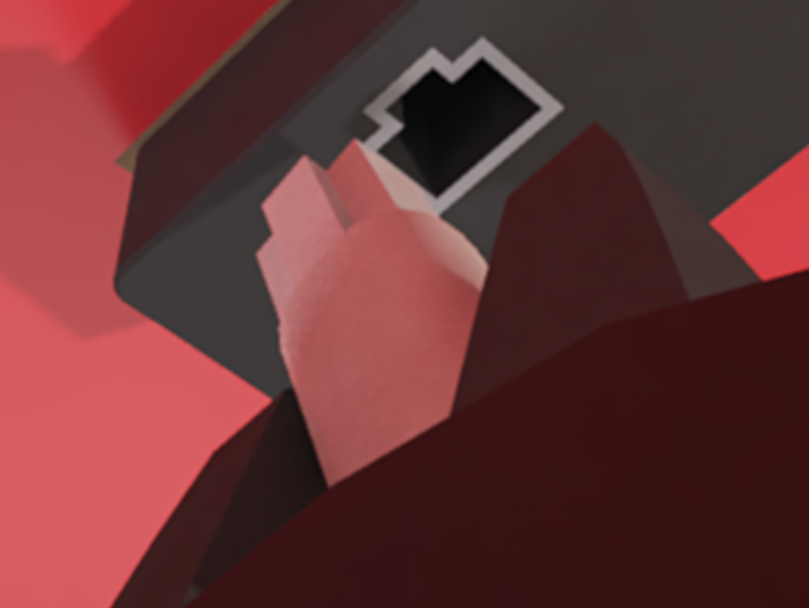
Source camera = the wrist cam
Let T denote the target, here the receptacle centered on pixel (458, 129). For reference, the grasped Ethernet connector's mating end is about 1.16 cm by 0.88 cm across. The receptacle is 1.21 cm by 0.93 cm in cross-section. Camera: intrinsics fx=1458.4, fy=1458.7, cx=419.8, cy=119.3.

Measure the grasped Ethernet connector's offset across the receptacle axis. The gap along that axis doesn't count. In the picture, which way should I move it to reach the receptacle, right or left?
right

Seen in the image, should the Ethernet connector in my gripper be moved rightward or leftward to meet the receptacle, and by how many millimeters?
Rightward, 10.1 mm

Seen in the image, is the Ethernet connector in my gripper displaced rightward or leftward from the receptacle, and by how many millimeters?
Leftward, 10.1 mm

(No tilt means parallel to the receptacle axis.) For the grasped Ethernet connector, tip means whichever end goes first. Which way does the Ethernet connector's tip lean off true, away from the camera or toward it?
Away

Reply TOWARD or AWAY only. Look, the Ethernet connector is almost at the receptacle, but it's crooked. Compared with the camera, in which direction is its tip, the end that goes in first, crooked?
AWAY

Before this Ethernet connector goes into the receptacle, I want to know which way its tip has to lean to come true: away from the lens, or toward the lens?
Toward the lens

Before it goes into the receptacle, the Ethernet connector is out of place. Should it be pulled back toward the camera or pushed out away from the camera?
Pulled back

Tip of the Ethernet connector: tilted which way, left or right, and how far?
12° to the left

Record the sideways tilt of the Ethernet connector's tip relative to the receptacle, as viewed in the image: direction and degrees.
Left, 12°

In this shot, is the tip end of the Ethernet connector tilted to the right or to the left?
It's tilted to the left.
